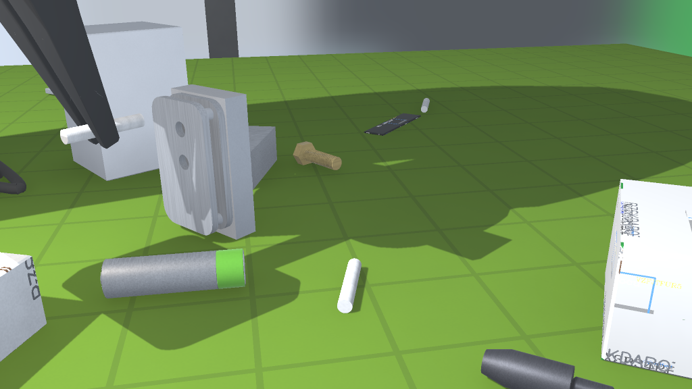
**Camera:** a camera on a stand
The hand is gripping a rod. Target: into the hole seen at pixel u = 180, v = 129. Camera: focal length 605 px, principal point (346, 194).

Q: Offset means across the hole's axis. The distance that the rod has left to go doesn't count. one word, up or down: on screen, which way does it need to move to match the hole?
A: down

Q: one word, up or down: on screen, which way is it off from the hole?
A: up
